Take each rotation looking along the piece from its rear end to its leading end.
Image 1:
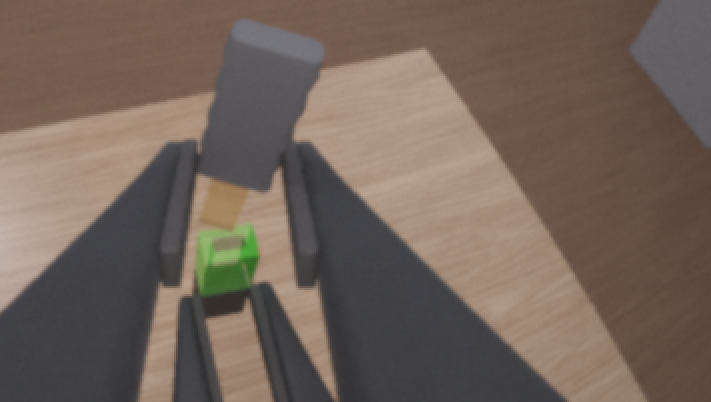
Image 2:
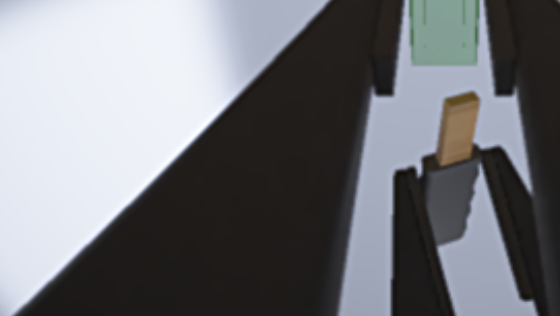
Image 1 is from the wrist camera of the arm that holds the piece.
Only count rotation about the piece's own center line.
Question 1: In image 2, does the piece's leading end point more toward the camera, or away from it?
Toward
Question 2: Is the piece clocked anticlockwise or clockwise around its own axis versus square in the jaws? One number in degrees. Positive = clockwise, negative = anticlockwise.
+12
